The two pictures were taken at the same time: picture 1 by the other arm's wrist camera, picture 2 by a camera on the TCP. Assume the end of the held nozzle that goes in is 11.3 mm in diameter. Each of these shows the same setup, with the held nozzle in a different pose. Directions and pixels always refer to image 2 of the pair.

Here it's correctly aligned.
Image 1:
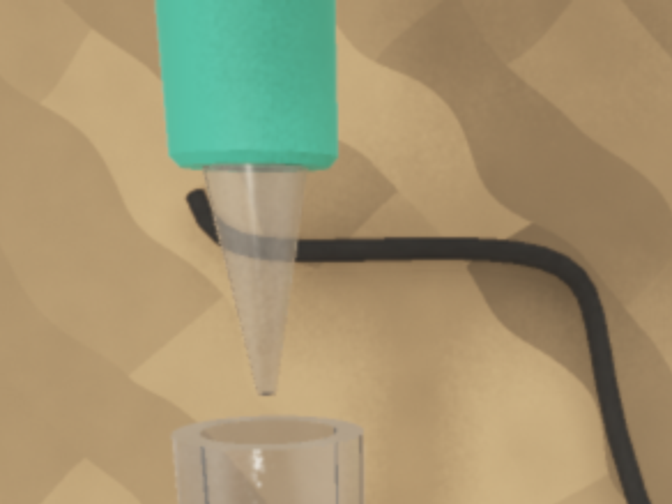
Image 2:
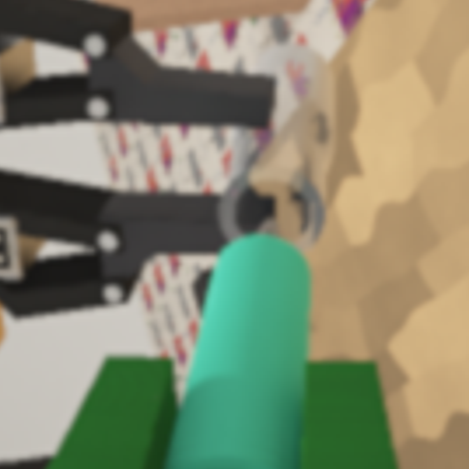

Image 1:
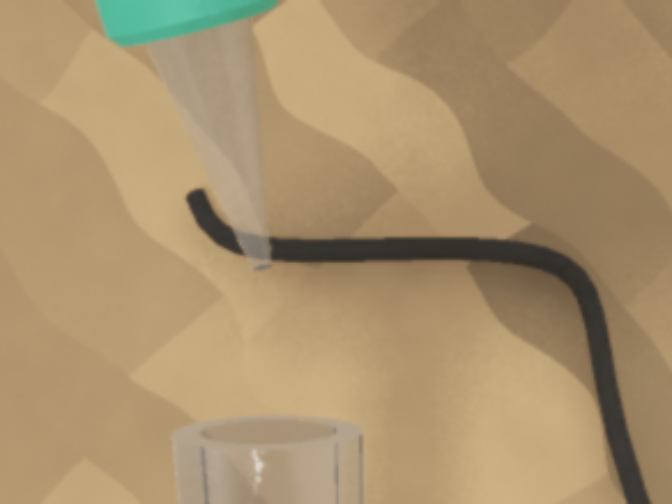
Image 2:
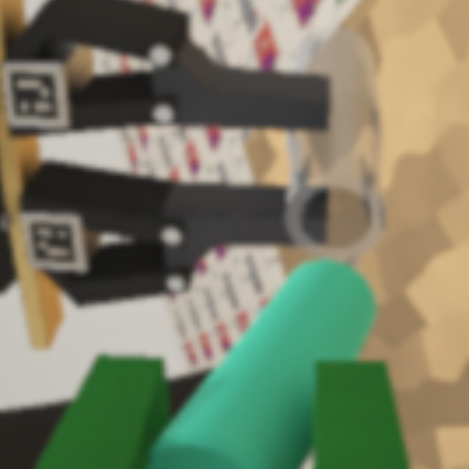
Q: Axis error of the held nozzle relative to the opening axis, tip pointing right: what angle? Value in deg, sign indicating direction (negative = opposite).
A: 13
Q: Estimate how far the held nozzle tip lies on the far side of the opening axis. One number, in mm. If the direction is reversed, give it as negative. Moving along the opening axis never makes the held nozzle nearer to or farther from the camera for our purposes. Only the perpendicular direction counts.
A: -0.1
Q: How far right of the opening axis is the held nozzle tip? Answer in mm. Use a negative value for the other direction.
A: 4.1
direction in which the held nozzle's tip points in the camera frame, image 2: [0.24, -0.16, 0.96]

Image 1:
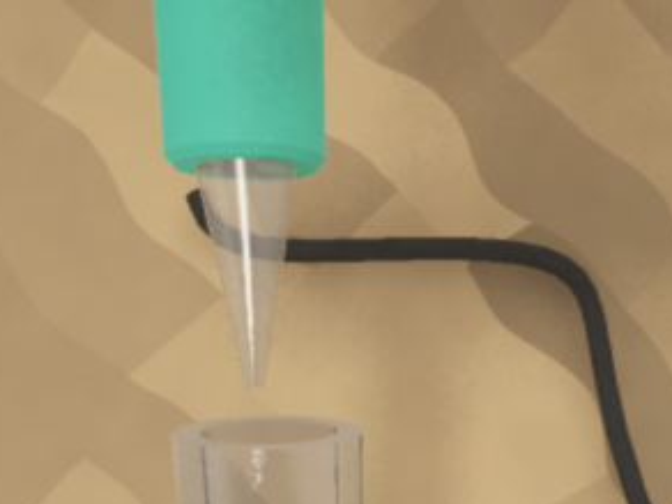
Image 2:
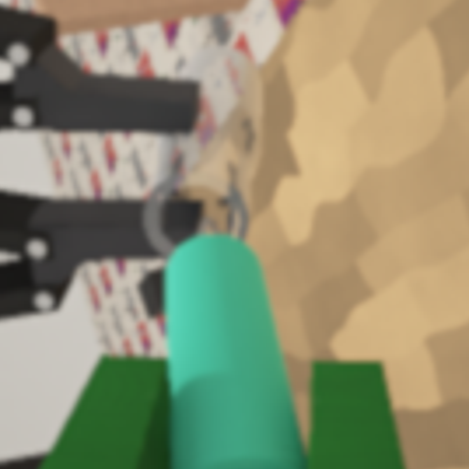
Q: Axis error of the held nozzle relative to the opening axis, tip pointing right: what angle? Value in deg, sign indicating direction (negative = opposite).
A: -6
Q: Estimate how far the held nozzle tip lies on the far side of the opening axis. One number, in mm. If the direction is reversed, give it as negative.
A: -2.3
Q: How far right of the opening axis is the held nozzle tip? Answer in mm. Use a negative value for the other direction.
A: 2.5
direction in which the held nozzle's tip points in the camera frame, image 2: [-0.17, -0.28, 0.95]

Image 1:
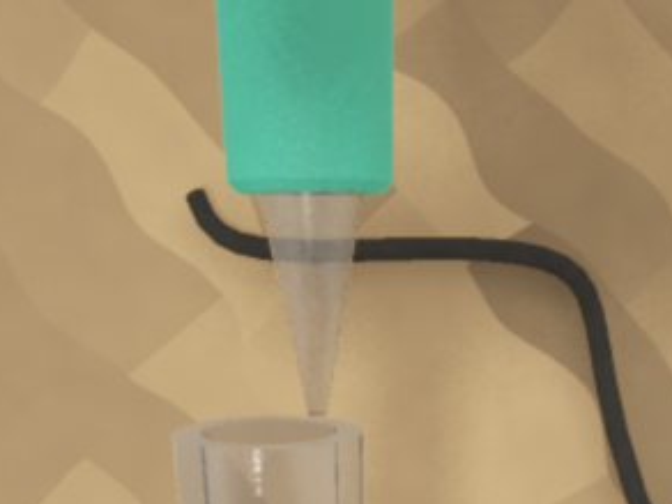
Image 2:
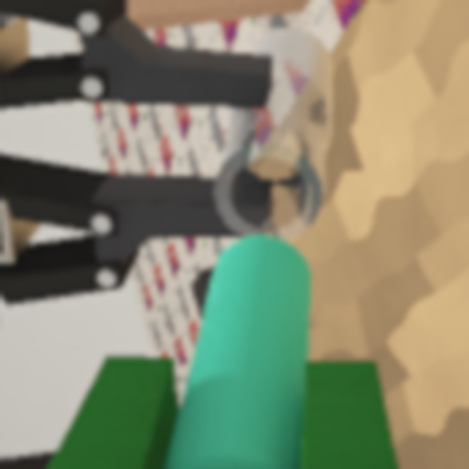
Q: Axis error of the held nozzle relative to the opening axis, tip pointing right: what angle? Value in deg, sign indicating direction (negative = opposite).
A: 0
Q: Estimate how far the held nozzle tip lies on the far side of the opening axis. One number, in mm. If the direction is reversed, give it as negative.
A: 5.7
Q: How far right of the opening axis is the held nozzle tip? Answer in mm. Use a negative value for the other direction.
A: 1.4
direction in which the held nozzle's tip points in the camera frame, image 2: [0.00, -0.27, 0.96]
